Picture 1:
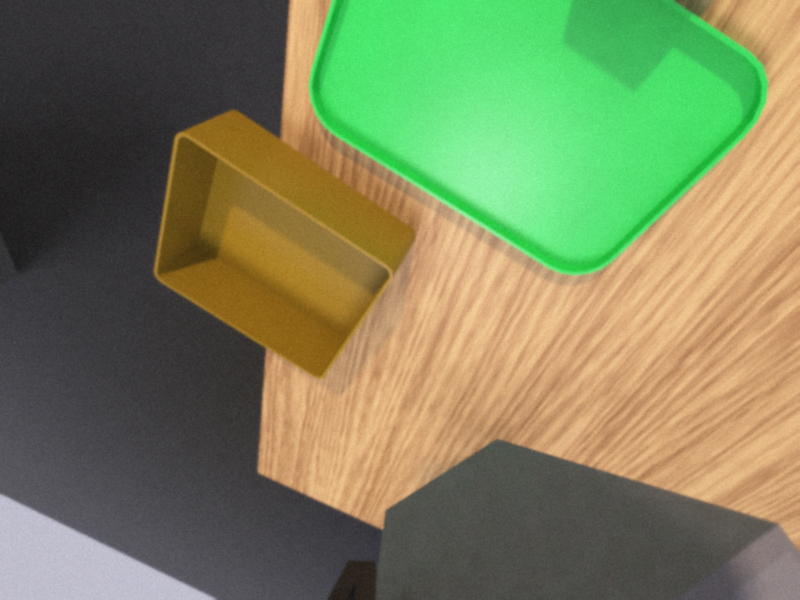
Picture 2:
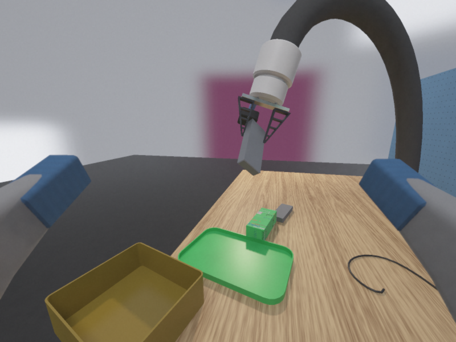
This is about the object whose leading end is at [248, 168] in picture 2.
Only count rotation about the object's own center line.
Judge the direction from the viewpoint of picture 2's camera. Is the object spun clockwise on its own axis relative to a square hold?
Yes
